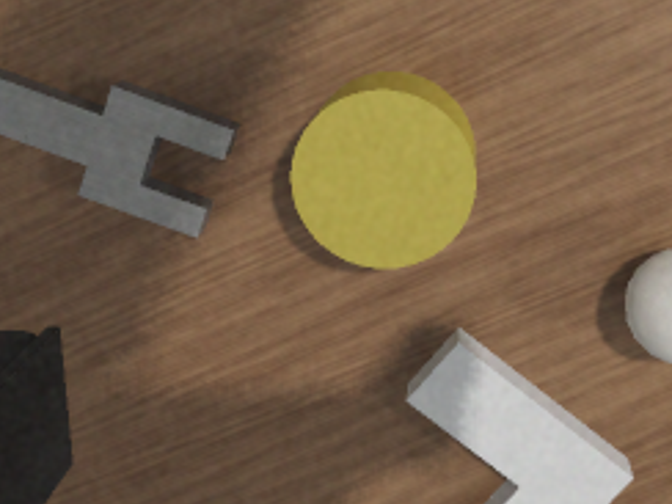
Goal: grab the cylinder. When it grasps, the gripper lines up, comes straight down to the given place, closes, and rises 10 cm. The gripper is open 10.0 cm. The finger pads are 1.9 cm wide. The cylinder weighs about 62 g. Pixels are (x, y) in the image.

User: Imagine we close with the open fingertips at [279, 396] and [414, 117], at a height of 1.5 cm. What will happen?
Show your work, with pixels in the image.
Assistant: Way in: a finger hits the cylinder at [420, 97].
Answer: A finger hits the cylinder on the way in.
